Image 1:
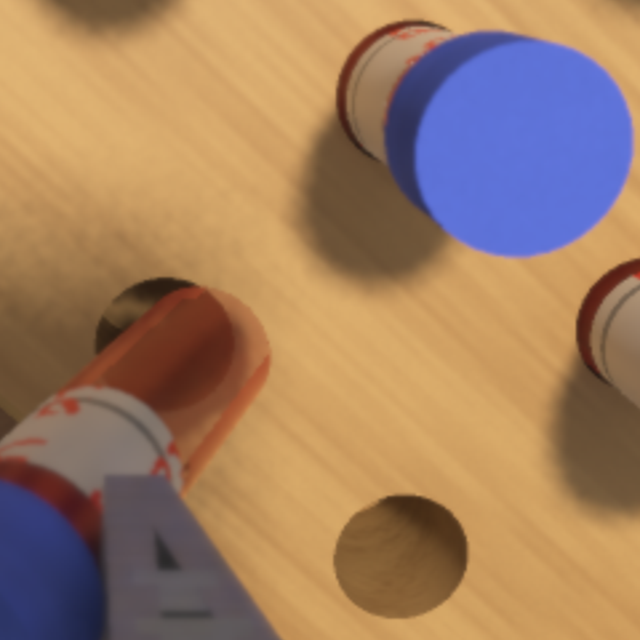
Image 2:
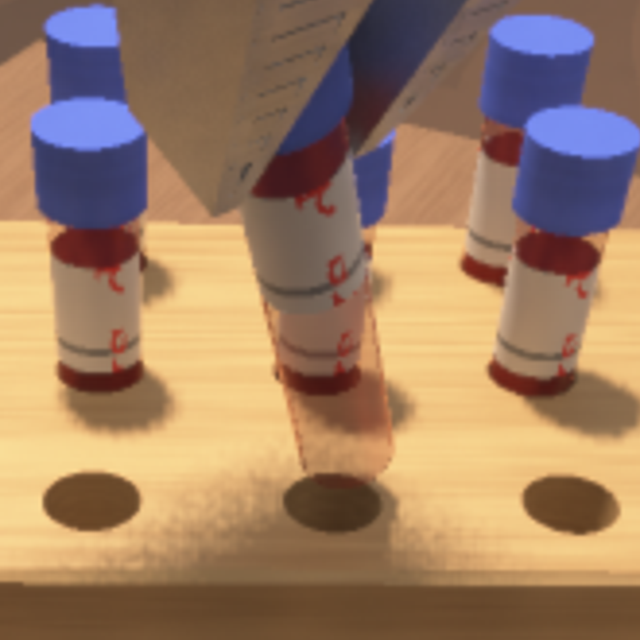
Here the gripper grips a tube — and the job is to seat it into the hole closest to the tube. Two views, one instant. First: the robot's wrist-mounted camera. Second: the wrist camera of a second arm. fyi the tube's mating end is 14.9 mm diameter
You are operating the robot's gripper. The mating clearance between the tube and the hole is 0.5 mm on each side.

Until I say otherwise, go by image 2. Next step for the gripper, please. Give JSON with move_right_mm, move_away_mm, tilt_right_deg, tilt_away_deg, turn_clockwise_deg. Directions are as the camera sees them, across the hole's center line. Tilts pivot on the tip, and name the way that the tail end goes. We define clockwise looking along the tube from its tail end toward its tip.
{"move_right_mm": -1.6, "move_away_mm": -3.8, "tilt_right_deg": 12, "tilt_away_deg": 16, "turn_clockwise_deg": 0}
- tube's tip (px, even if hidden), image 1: (205, 350)
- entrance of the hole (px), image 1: (164, 345)
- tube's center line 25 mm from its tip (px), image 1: (139, 424)
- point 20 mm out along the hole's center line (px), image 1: (178, 399)
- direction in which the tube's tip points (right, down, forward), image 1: [0.34, -0.26, 0.90]
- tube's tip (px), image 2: (347, 455)
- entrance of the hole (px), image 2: (332, 502)
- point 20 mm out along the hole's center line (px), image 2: (343, 390)
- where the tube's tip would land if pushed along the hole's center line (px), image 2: (344, 489)
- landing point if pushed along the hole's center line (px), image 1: (200, 335)
